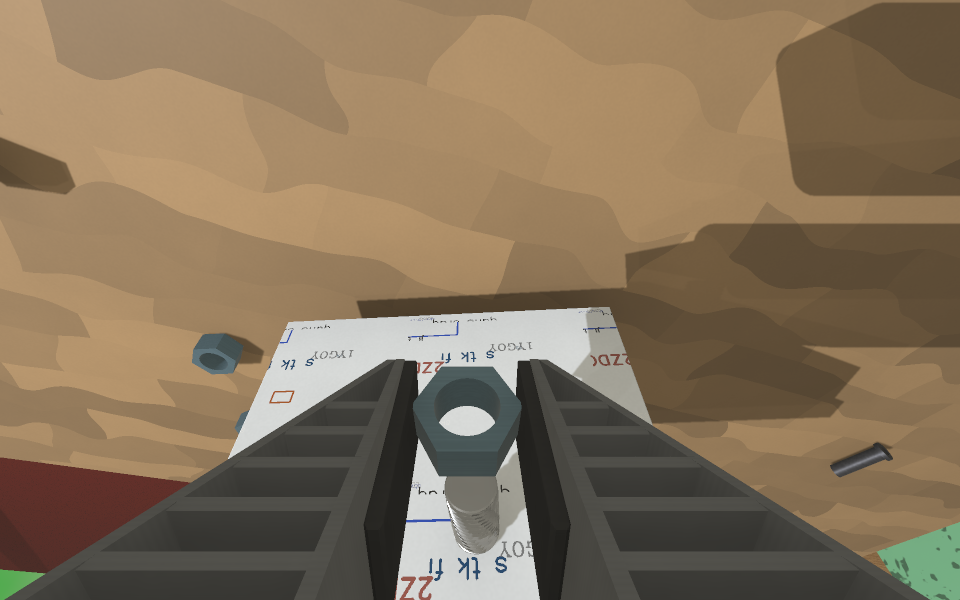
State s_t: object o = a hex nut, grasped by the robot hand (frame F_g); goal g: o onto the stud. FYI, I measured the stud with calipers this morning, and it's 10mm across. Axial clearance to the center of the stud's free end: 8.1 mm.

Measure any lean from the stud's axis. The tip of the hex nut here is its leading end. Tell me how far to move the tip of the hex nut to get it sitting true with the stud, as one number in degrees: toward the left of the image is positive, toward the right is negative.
-3.7°

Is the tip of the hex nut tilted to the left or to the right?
The tip is tilted to the left.

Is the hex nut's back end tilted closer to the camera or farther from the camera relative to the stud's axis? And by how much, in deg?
Closer, 0.7°

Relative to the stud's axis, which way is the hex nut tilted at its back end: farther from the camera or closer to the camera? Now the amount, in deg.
Closer, 0.7°

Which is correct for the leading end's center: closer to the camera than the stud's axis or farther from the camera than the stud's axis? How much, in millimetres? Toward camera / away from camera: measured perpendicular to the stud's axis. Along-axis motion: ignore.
Farther, 5.6 mm
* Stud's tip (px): (470, 485)
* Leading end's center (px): (467, 432)
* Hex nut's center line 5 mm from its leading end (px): (467, 417)
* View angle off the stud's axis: 24.4°
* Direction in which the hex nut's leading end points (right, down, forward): [0.00, 0.75, 0.66]
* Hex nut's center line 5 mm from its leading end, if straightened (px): (465, 417)
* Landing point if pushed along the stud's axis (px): (470, 455)
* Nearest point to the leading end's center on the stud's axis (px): (467, 463)
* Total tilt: 3.8°
